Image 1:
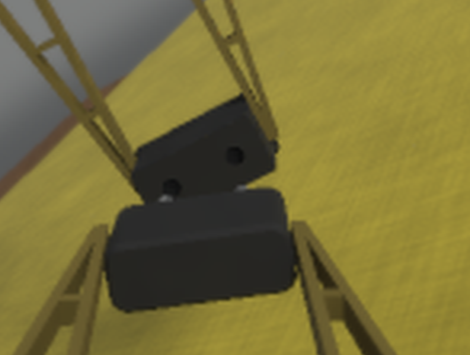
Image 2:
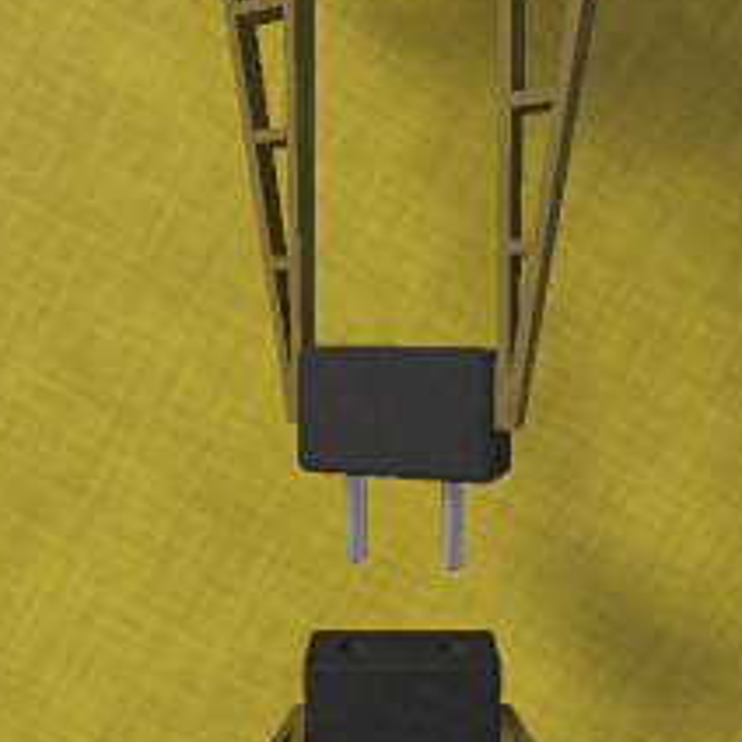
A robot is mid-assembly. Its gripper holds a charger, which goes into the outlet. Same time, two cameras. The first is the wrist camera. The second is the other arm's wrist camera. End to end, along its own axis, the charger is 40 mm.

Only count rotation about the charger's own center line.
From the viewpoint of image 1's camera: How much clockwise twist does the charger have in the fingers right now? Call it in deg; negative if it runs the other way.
-8
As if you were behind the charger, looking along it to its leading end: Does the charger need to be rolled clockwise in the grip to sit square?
Yes
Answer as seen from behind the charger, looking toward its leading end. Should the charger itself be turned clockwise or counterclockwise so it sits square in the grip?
Clockwise
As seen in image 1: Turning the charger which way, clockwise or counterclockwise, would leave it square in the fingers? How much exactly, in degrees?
Clockwise, 8°
